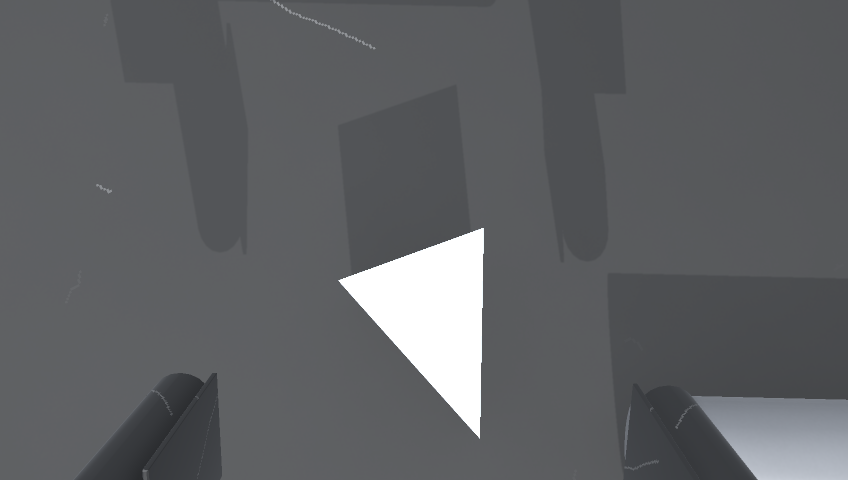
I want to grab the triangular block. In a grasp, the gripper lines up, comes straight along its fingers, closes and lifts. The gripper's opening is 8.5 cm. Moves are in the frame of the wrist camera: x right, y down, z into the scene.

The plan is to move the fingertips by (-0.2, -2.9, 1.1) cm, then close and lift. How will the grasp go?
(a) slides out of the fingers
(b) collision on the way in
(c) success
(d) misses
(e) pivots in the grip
a

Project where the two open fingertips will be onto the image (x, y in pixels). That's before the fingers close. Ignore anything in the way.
(223, 283) and (602, 293)

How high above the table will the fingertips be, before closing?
4.0 cm

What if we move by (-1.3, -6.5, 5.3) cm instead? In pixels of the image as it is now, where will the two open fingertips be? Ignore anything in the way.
(230, 148) and (529, 155)
